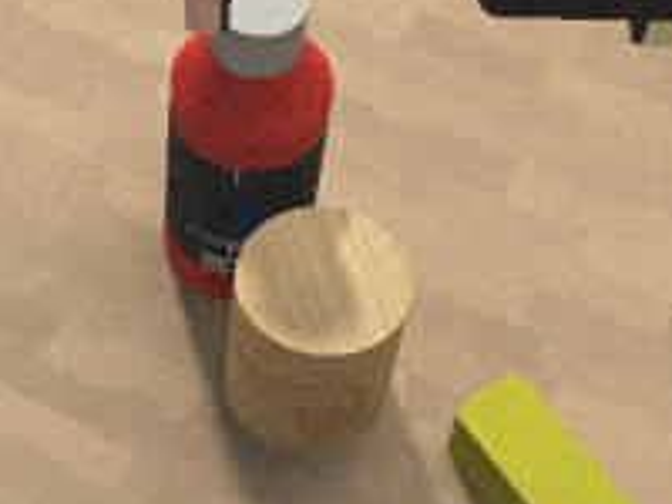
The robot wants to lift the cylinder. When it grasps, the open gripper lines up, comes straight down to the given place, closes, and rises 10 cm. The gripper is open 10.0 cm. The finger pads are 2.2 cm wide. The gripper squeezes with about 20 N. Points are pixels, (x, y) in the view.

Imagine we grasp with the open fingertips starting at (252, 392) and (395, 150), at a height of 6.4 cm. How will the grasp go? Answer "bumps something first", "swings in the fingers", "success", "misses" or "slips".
misses
